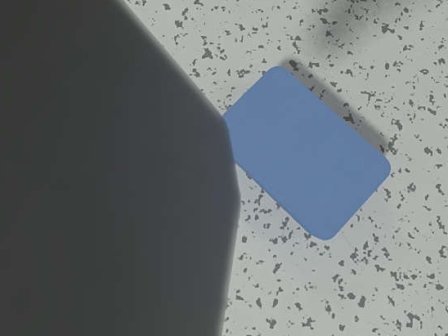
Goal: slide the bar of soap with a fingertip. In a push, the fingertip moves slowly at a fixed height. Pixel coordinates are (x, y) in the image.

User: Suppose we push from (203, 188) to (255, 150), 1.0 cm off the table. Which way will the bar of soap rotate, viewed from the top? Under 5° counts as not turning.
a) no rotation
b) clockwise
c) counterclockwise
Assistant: b
